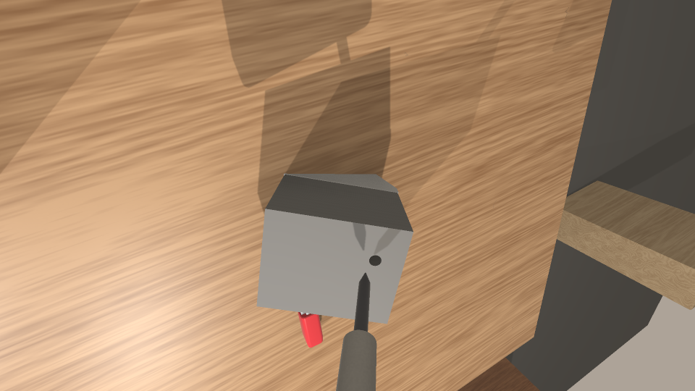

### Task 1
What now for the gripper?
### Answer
Tilt the held tool's rear end 6° to the right, pivoting on its tip. Move the held tool 6 mm to the right and 1 mm toward the viewer. Then push it straight in.
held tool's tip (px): (365, 273)
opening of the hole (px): (375, 260)
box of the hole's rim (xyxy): [369, 255, 381, 265]
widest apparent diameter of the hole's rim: 12 px
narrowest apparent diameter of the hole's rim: 11 px
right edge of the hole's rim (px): (381, 259)
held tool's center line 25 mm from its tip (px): (362, 309)
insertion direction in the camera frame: [0.00, -0.37, 0.93]
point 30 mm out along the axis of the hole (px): (381, 301)
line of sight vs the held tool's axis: 36°
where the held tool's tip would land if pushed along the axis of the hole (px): (364, 264)
